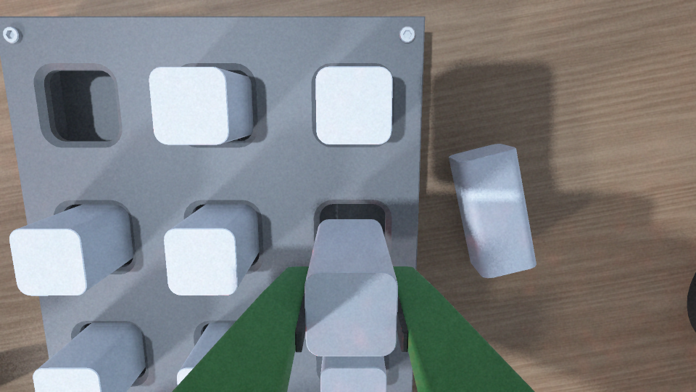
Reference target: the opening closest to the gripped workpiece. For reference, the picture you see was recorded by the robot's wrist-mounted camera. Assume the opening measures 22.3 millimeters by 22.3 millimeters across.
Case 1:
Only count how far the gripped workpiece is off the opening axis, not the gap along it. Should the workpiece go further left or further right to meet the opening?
right

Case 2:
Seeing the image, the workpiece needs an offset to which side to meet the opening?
The right

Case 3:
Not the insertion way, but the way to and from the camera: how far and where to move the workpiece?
1.0 mm closer to the camera
